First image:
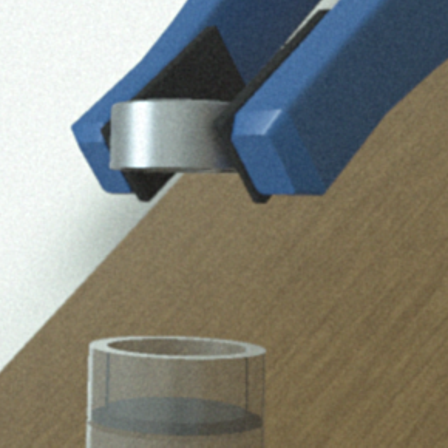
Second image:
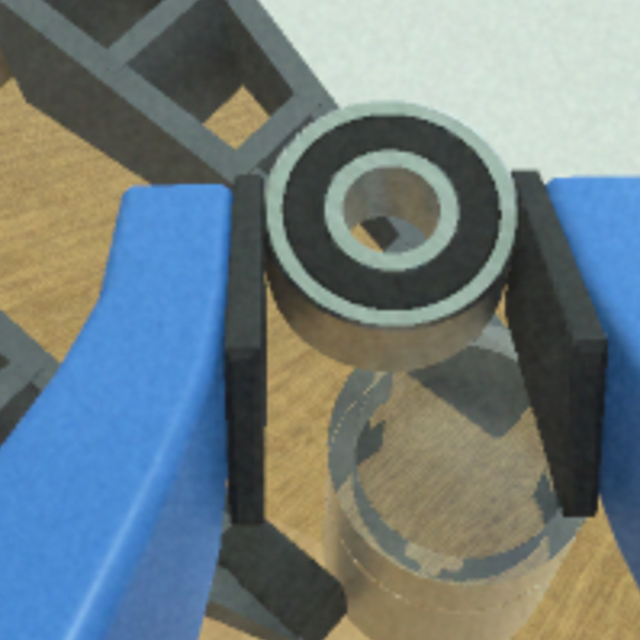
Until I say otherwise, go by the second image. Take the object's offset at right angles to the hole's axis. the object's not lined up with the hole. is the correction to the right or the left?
to the right
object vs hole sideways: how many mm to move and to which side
9 mm, right
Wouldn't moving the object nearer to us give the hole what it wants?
Yes
